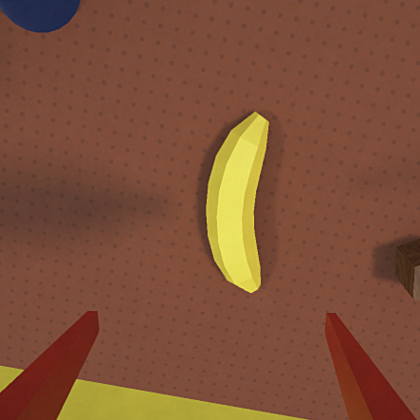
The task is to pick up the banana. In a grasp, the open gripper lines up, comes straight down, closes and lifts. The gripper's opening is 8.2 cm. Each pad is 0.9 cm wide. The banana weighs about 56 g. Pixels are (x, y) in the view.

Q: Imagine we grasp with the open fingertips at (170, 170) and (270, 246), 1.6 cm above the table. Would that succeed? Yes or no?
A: No
